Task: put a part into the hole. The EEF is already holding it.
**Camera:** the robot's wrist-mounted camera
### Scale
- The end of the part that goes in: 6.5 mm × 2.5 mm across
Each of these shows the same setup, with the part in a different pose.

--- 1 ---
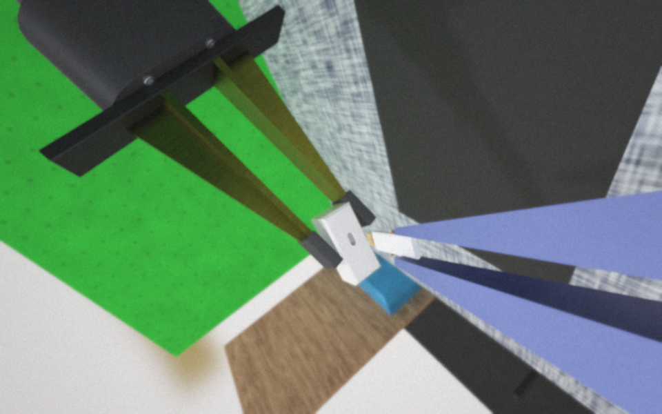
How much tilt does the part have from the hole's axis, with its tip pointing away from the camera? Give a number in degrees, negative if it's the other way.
-1.1
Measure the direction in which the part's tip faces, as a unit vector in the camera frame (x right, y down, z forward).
[-0.43, 0.00, 0.90]

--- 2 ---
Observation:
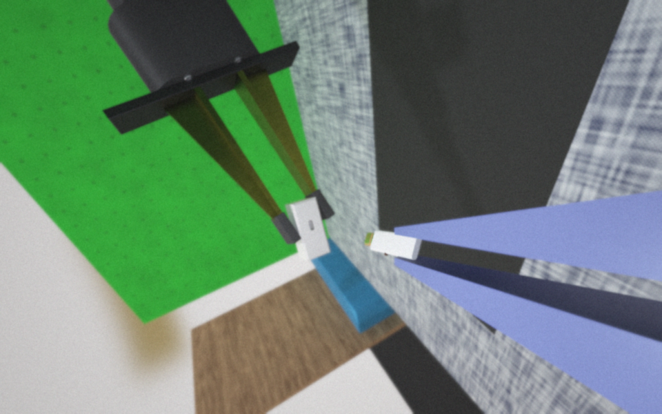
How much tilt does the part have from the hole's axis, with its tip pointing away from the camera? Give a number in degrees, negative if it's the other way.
-2.9
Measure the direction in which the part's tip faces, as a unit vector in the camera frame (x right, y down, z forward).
[-0.48, -0.01, 0.88]

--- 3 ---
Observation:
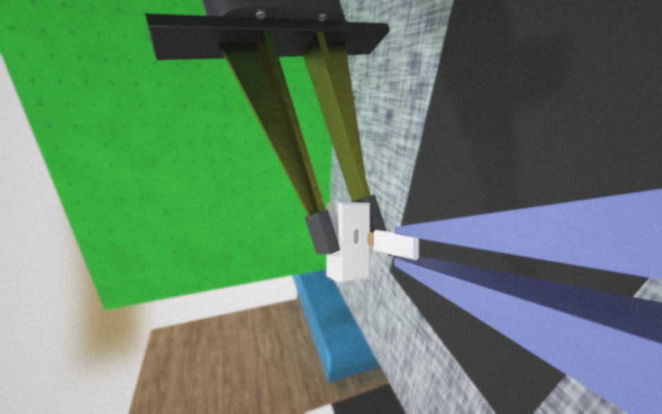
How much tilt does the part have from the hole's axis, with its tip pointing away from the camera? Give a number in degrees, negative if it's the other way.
0.0
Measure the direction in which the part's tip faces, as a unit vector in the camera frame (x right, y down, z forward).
[-0.43, 0.00, 0.90]

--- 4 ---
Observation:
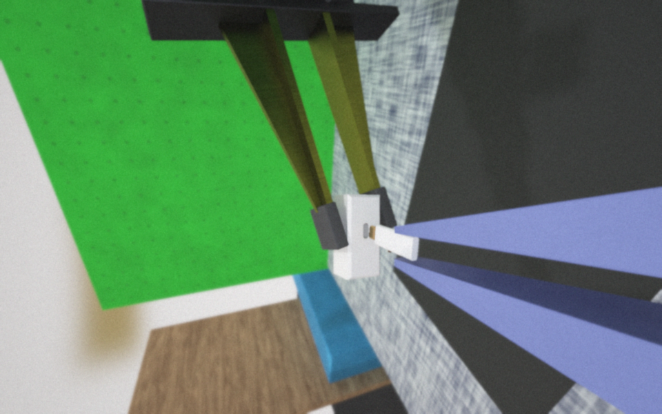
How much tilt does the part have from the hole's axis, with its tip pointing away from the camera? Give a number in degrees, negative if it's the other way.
1.1
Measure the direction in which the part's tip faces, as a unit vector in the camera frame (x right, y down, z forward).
[-0.39, -0.13, 0.91]

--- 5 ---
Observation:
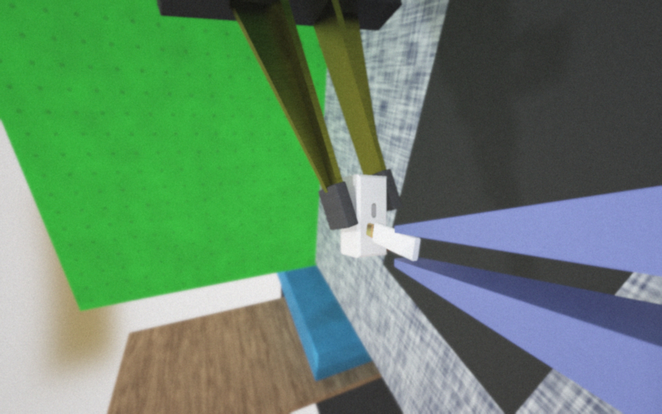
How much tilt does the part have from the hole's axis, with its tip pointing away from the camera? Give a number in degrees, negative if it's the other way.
0.8
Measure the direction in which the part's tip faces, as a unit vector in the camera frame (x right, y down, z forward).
[-0.45, -0.18, 0.87]

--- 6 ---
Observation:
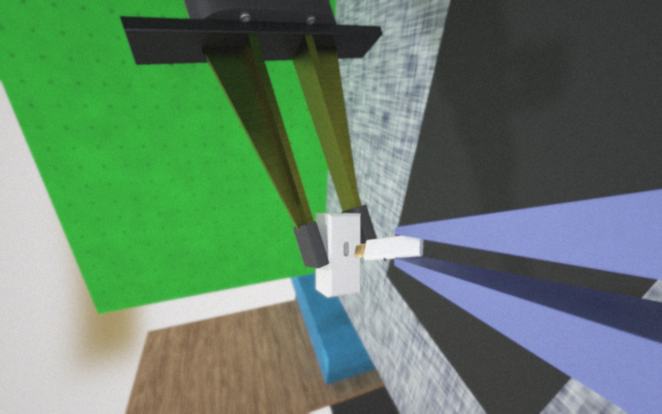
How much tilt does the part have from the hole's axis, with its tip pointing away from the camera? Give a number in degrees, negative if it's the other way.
-18.1
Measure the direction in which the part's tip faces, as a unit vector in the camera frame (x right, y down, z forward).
[-0.73, 0.19, 0.66]

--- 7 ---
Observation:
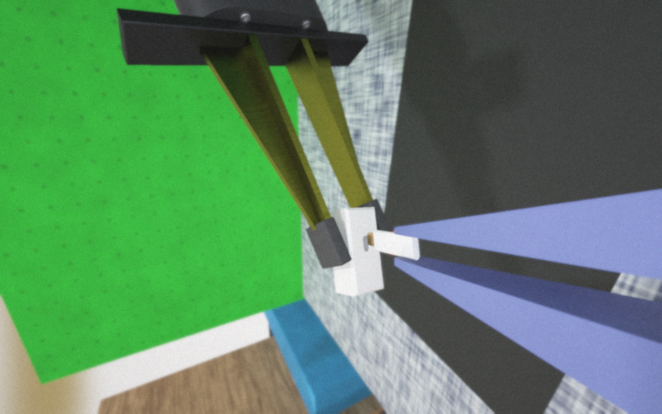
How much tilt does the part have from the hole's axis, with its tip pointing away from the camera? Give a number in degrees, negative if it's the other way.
7.2
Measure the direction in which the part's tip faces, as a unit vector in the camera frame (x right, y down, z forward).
[-0.43, 0.00, 0.90]

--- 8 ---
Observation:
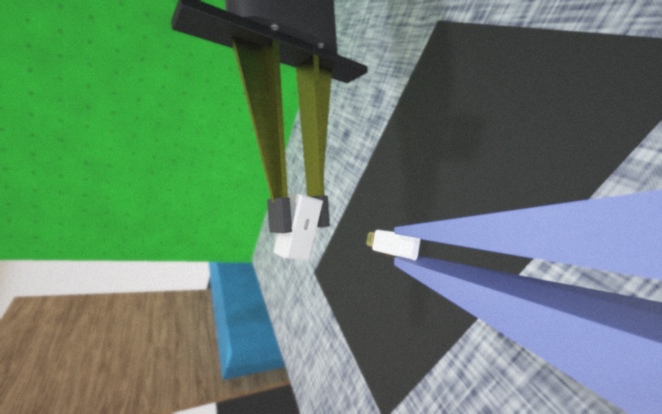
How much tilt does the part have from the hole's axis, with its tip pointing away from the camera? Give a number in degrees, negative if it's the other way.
14.1
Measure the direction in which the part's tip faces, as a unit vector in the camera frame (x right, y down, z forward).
[-0.43, 0.00, 0.90]
